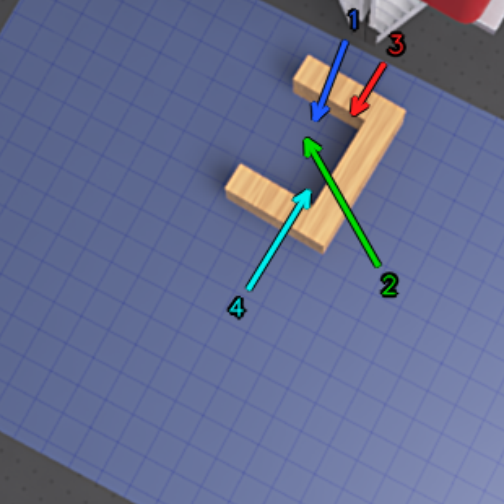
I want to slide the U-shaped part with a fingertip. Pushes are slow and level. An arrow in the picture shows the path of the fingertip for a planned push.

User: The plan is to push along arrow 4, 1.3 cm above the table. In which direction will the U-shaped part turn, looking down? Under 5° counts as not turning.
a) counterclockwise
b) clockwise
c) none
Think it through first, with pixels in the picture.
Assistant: The push goes from (249, 288) to (307, 192).
In the picture, it goes mostly up.
The center of mass is at (326, 161).
The push's line passes through the center of mass.
Pushing up, through the center of mass, slides it with almost no turn.
Answer: c
